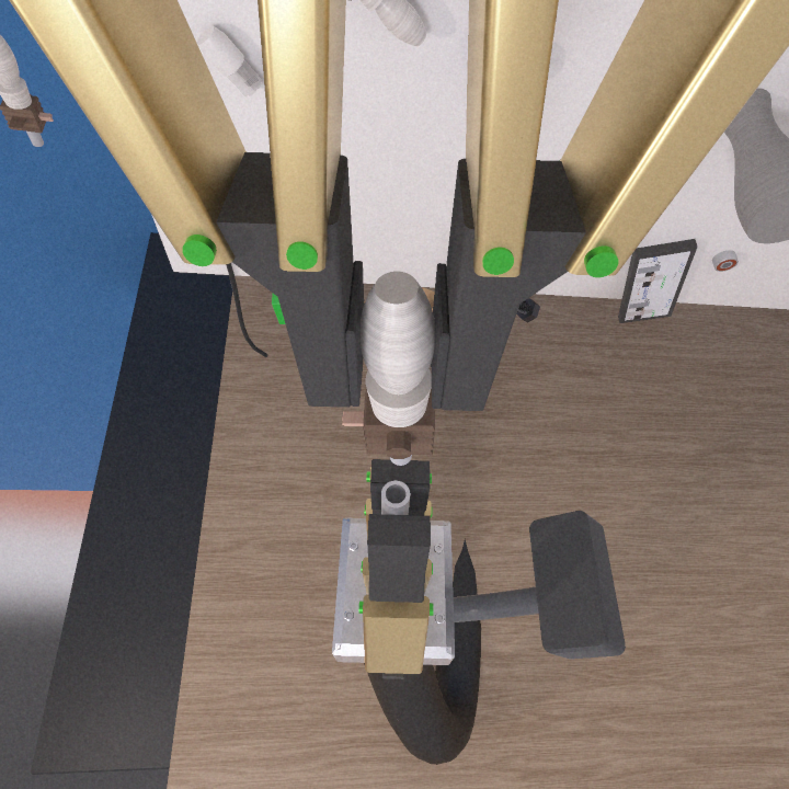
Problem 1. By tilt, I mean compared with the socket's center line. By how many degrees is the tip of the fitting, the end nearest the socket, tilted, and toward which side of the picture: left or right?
1.9° to the right
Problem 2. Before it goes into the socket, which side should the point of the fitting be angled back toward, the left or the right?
It should be angled back toward the left.
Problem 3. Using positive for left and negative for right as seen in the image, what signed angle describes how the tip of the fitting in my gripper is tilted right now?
-1.9°
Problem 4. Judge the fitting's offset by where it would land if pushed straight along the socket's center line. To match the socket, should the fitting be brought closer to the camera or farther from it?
Farther
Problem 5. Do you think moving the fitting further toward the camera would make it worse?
Yes
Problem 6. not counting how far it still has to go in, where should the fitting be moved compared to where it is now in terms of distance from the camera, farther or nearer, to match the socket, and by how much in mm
farther, 0.7 mm
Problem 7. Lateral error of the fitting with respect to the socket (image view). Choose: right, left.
Right
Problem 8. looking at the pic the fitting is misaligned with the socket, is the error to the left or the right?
to the right
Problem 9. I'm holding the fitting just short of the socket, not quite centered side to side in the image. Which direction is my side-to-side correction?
Leftward.
